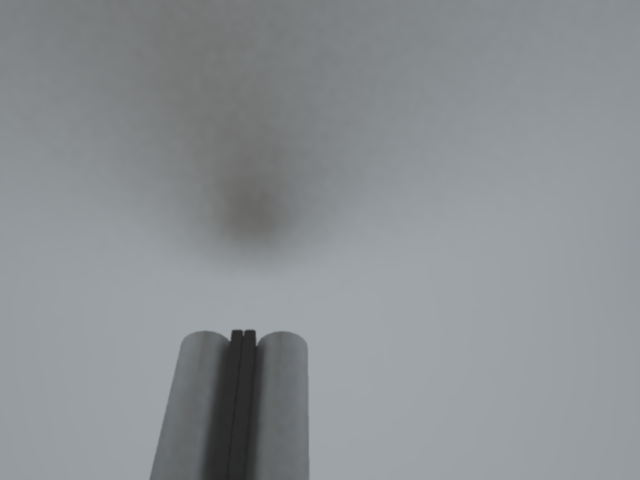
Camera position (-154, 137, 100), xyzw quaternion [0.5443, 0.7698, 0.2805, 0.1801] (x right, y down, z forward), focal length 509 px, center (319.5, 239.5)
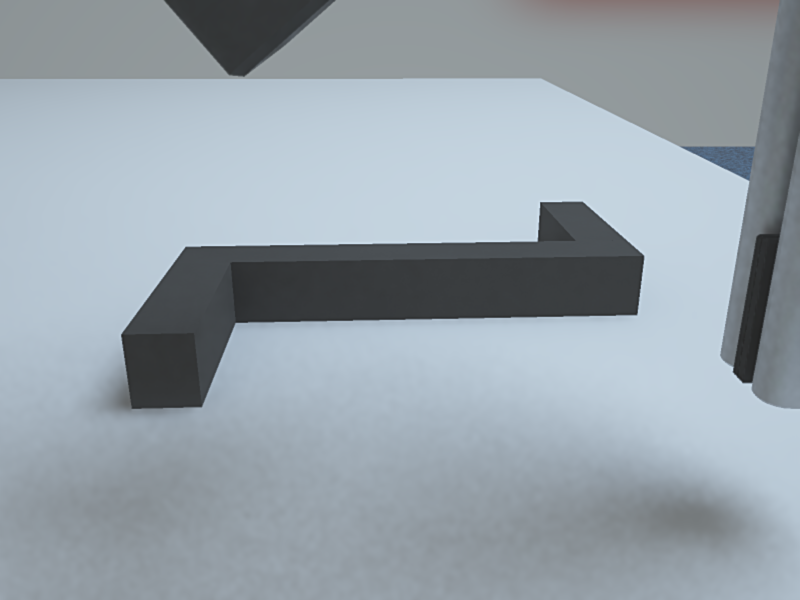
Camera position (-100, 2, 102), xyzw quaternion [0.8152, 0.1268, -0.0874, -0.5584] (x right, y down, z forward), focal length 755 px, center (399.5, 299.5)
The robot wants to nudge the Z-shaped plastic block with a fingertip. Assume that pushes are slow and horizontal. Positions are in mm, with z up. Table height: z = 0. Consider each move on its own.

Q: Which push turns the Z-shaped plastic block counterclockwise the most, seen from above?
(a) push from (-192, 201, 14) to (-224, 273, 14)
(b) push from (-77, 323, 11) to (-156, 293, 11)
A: (b)

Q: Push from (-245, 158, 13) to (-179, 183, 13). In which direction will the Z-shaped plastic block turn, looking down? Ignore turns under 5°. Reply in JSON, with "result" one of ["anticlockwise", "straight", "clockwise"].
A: {"result": "anticlockwise"}

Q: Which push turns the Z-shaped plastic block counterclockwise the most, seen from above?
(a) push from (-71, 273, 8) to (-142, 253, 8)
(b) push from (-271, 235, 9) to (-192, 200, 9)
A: (b)
